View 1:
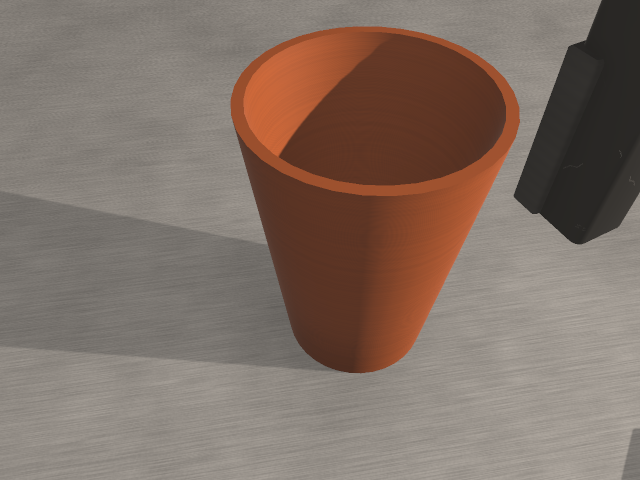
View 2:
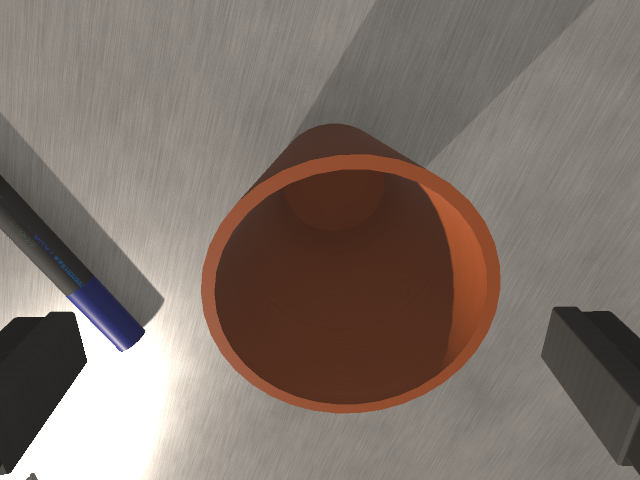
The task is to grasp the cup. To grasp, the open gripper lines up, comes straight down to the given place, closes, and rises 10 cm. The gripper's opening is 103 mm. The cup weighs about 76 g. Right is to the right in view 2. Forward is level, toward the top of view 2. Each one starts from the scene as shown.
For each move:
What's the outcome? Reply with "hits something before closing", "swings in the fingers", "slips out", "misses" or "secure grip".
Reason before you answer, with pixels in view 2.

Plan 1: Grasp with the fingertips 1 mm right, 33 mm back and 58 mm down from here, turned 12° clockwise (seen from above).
Open fingertips: (175, 289) and (449, 336)
Their height above the table: 68 mm
Way in: clear.
The fingers overlap it by 39 mm from their tips.
They meet a corner or a slope.
That's too steep for friction to hold.
Answer: slips out

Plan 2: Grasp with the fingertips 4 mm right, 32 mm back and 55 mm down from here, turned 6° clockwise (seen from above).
Open fingertips: (183, 305) and (465, 328)
Their height above the table: 71 mm
Way in: clear.
The fingers overlap it by 36 mm from their tips.
They meet a corner or a slope.
That's too steep for friction to hold.
Answer: slips out

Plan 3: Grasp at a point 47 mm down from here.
Open fingertips: (151, 246) and (476, 244)
Their height above the table: 79 mm
Way in: clear.
The fingers overlap it by 28 mm from their tips.
Width at the pads: 77 mm
Once gripped, the pads press on it head-on.
Weight: about 76 g
Center of mass: (339, 221), 4 mm horizontally from the middle of where it's gripped
The pads can hold that.
Answer: secure grip
